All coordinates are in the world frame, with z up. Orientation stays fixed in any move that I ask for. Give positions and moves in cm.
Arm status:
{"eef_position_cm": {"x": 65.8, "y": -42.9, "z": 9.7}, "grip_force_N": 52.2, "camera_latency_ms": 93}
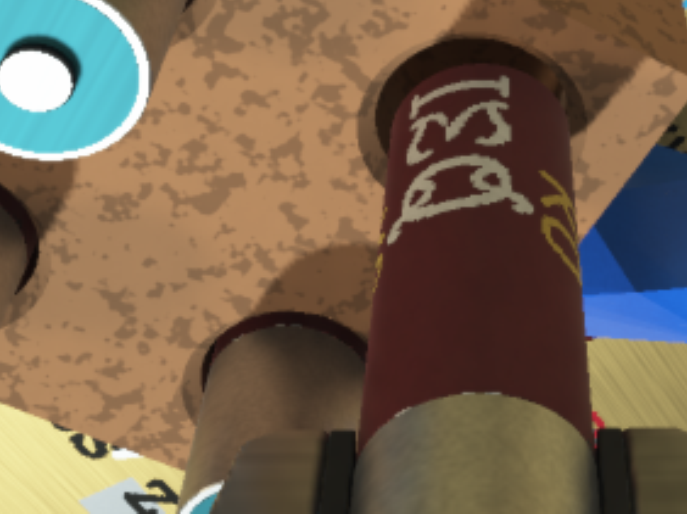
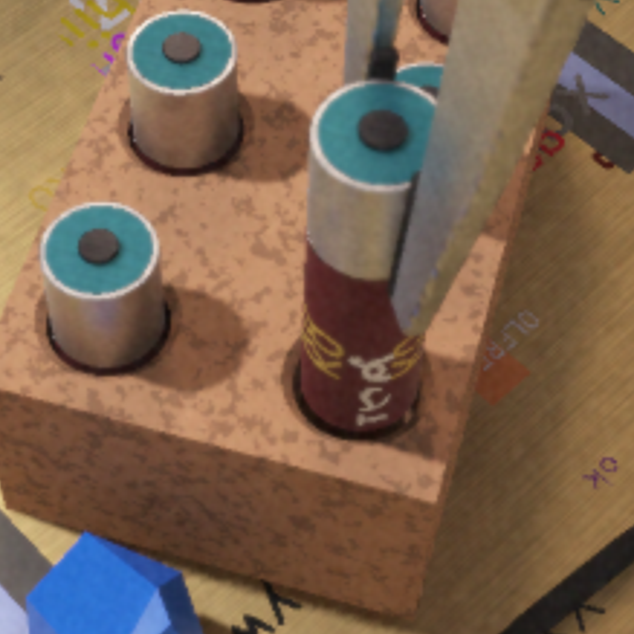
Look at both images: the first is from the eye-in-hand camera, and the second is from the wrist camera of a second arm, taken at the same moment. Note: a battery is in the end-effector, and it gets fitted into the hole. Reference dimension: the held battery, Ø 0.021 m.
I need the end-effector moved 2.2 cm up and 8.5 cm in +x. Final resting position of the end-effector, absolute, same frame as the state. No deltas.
{"x": 74.3, "y": -42.9, "z": 11.9}
